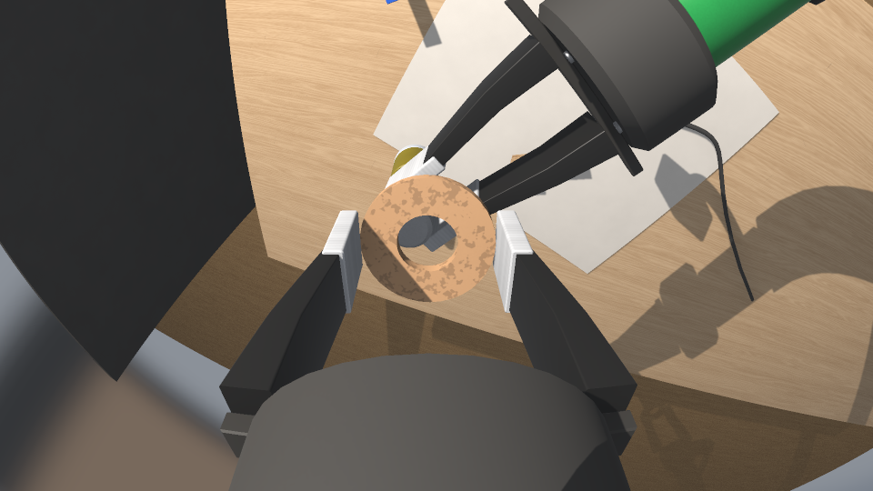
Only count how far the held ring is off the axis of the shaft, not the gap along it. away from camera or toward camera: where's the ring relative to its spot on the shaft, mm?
toward camera, 2 mm
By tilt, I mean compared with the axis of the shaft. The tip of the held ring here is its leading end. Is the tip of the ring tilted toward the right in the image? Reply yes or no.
yes
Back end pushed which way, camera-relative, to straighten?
Away from the camera.
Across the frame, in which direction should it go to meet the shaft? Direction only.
left
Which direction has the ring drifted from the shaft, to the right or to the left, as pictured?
It has drifted to the right.
